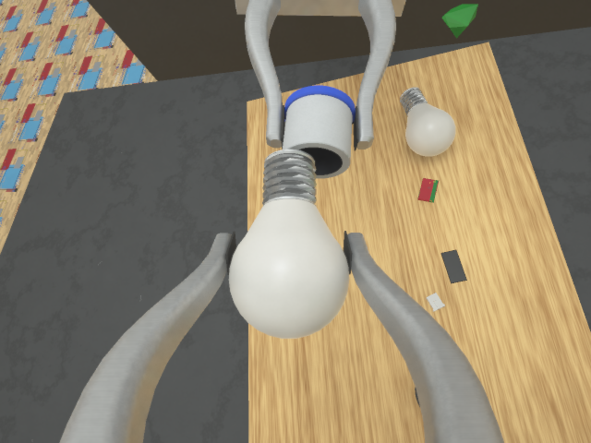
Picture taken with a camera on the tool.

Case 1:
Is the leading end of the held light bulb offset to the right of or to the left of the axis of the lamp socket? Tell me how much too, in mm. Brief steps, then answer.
Leading end at (289, 162), lamp socket at (315, 162)
Gap along the axis ≈ 1.2 mm
Pushed straight in, it lands at (290, 160)
Its miss has a component of 25.7 px to the left
Scale that way ≈ 2.02 px/mm
Offset = 25.7 / 2.02 = 12.7 mm
=> Left, 12.7 mm
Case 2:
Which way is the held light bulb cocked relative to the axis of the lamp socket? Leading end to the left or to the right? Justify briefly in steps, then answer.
Leading end at (289, 162)
50 mm back along its center line: (289, 260)
If it were straight, that would be at (278, 260)
The difference has a component of 10.4 px to the right
At about 2.26 px/mm, that's 10.4 / 2.26 = 4.6 mm
Its rear end leans asin(4.6 / 50) = 5° that way, so its leading end points to the left
=> Left
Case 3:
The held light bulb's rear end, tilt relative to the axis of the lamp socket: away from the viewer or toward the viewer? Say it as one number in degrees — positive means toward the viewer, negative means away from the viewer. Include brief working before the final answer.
If it were straight, the held light bulb would be seen about 59° from end-on
It's seen about 59° from end-on
Its rear end leans 59 - 59 = 0°
=> 0
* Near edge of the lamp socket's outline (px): (317, 147)
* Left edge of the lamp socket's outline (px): (288, 159)
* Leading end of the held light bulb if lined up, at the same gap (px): (315, 164)
